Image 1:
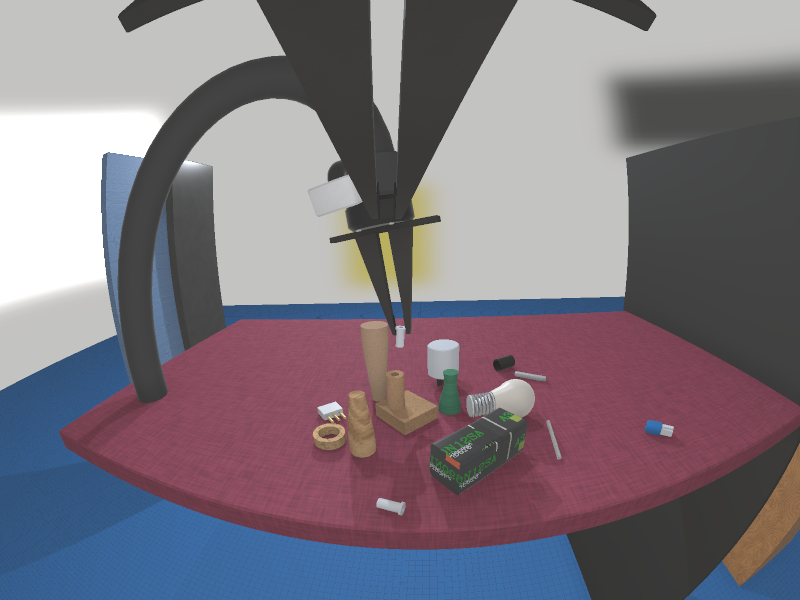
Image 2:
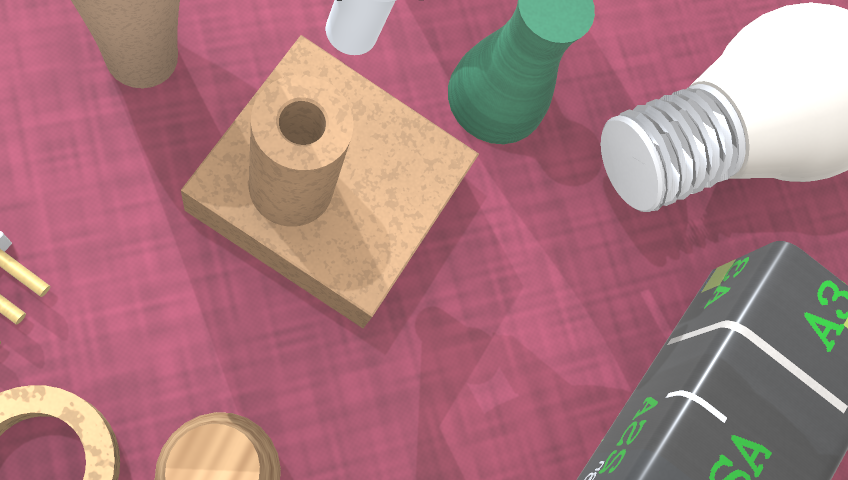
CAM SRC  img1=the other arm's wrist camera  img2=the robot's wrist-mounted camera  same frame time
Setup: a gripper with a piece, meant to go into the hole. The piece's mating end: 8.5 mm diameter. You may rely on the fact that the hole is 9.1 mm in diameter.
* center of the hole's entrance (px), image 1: (394, 374)
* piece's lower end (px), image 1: (399, 346)
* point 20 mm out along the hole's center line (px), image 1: (393, 357)
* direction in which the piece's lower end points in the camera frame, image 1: [-0.06, 0.98, 0.20]
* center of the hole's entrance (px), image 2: (302, 121)
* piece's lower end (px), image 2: (351, 31)
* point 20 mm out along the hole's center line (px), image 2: (310, 78)
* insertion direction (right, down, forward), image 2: [-0.19, 0.25, 0.95]
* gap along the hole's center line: 31.8 mm
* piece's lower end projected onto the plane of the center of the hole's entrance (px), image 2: (332, 107)
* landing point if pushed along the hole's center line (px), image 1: (400, 373)

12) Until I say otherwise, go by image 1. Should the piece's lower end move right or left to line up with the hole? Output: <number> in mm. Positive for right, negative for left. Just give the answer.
-6.5

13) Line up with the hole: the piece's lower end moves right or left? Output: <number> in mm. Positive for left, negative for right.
6.5

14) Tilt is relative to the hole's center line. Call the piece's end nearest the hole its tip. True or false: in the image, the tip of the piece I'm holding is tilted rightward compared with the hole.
False

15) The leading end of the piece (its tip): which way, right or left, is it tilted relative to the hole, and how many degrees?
Left, 5.8°

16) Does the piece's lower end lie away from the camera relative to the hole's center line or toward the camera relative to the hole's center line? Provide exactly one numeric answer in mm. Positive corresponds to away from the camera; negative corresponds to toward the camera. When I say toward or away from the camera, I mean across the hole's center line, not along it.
1.2

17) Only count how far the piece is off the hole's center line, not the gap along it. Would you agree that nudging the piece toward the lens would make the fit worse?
No

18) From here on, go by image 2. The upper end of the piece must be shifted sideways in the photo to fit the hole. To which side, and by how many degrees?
Left, 4.7°

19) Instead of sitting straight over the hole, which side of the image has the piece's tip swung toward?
Left
